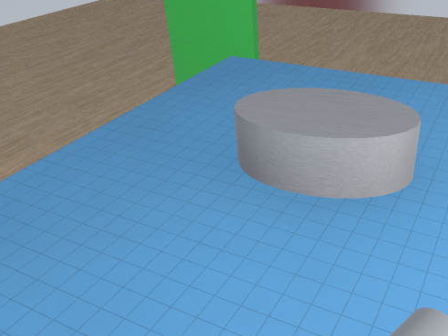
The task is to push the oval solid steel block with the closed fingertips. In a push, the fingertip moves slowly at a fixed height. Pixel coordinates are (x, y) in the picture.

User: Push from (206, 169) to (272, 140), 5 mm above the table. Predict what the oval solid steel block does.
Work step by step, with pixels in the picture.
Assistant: In the picture, it goes mostly right.
The center of mass is at (323, 138). Projected to the push's height, it's at (322, 158).
The push's line passes above the center of mass.
Pushing right, above the center of mass, turns it clockwise.
Answer: It slides, and turns clockwise by about 30° (seen from above).
